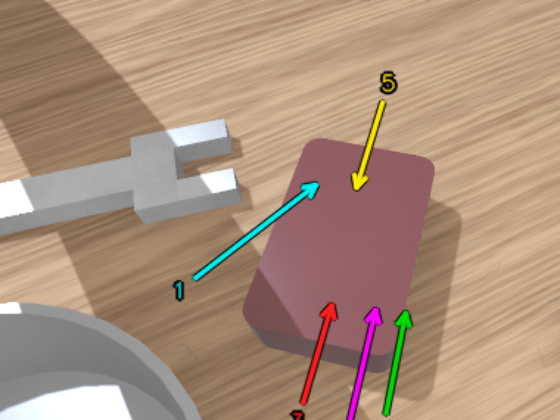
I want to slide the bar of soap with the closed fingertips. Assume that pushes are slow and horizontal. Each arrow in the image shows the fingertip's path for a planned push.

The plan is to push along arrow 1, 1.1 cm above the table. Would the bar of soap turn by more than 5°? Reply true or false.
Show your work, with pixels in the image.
The push goes from (195, 278) to (316, 184).
In the image, it goes mostly right.
The center of mass is at (347, 249).
The push's line passes above the center of mass.
Pushing right, above the center of mass, turns it clockwise.
Answer: true
